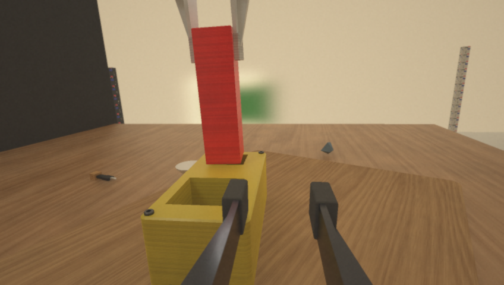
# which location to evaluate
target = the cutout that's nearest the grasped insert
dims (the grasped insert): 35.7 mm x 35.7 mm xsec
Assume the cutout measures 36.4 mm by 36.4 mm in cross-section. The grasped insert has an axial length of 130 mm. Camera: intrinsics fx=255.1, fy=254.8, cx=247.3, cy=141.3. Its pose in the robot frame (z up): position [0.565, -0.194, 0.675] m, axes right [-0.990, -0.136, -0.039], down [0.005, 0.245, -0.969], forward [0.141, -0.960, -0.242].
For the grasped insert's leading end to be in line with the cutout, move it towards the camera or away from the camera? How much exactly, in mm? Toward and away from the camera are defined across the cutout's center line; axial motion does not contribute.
Hard to tell from this view: somewhere between 2.0 mm towards and 13.0 mm away. A closer look or another angle would help.

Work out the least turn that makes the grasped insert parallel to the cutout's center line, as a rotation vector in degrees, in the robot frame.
[3, -1, 0]

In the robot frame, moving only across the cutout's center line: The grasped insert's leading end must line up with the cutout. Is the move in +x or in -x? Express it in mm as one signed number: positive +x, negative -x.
-2.2

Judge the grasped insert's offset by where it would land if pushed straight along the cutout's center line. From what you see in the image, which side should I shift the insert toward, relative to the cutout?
The right

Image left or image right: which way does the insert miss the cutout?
Image left

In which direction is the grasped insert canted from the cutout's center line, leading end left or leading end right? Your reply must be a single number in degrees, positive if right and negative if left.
1.3

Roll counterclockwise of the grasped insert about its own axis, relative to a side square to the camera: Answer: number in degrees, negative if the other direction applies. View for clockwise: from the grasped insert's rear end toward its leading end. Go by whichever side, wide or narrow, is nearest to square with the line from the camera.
-10.8

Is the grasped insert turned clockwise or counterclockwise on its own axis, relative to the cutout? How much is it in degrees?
3.2 degrees counterclockwise

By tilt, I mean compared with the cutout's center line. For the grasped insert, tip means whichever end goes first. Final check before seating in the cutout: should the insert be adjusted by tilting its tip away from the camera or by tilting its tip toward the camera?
It should be adjusted by tilting its tip 2.6° toward the camera.

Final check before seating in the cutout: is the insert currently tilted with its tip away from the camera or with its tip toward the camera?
It is tilted with its tip 2.6° away from the camera.

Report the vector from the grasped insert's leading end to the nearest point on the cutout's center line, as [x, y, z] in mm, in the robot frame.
[-2.2, -5.8, 0.0]

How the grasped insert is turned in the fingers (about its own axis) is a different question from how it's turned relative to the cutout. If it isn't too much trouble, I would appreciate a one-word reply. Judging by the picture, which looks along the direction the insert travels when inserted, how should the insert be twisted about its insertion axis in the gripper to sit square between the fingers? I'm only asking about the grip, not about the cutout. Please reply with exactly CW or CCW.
CW

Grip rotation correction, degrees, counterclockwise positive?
-9.0°

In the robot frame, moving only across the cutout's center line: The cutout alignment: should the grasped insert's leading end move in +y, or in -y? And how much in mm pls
Hard to tell from this view: somewhere between 9.0 mm -y and 4.0 mm +y. I'd look again from closer, or from another side.

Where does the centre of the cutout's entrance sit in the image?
(229,159)

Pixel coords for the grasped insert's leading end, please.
(226,158)

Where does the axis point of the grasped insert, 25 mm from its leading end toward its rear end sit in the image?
(224,136)

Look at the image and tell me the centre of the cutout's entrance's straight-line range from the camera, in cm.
28.5 cm

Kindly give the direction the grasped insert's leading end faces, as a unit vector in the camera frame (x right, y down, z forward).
[0.06, 0.96, 0.29]

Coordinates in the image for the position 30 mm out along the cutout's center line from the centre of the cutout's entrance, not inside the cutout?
(227,132)

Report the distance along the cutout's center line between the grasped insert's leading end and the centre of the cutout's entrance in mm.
2.8 mm

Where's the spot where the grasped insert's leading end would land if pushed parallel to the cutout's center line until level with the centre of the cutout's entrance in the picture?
(226,160)

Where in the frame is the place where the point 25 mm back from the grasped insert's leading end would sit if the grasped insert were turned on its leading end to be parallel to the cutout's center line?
(224,135)
